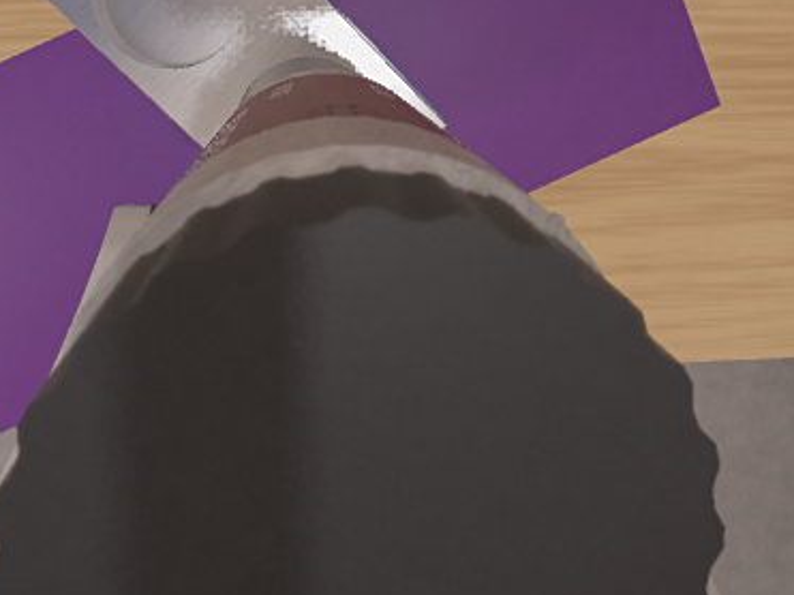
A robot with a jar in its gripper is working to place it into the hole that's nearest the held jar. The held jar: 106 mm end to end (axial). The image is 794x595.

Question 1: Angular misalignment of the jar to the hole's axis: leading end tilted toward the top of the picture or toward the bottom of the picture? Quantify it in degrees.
0°
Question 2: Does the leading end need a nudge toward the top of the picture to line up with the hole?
No
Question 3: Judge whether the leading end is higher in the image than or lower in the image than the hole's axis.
Higher
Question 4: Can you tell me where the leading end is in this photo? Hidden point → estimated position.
x=324, y=181
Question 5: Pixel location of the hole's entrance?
x=308, y=130
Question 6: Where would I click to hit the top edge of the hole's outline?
x=308, y=57
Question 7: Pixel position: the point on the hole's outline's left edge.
x=234, y=131
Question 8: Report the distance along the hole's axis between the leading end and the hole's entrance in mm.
Can't tell exactly when looking along the axis: about 78 to 103 mm. A look from the side would settle it.
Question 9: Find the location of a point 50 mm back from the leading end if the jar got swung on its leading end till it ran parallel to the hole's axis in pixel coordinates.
x=331, y=260
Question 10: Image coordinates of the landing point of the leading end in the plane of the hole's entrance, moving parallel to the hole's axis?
x=319, y=124
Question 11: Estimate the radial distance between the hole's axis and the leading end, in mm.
6 mm
